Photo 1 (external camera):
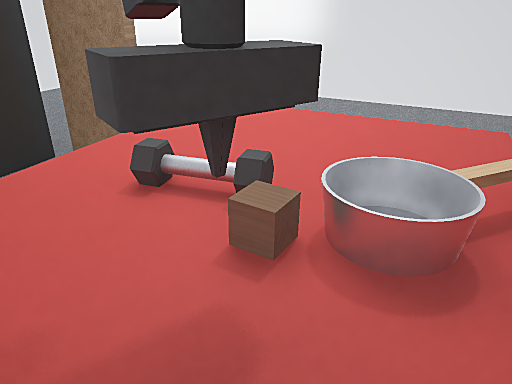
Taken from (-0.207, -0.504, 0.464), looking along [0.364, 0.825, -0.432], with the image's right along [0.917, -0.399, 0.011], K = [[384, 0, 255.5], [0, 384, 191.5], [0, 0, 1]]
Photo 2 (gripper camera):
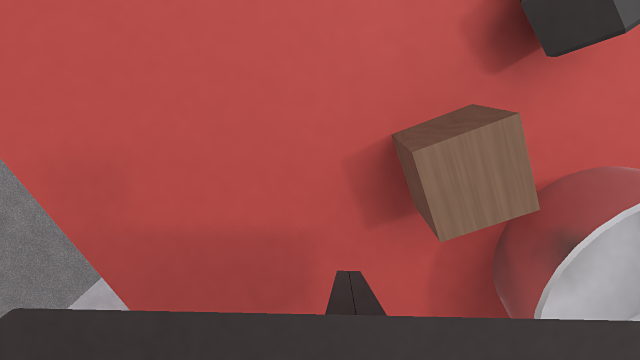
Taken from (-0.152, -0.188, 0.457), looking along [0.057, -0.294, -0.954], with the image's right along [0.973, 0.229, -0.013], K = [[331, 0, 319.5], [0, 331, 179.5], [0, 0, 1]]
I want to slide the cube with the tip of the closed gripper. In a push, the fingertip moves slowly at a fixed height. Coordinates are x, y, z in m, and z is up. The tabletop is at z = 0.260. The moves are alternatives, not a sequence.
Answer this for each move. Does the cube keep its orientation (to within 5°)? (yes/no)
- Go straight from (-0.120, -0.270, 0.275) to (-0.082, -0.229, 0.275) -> yes
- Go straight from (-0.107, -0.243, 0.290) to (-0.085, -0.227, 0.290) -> yes
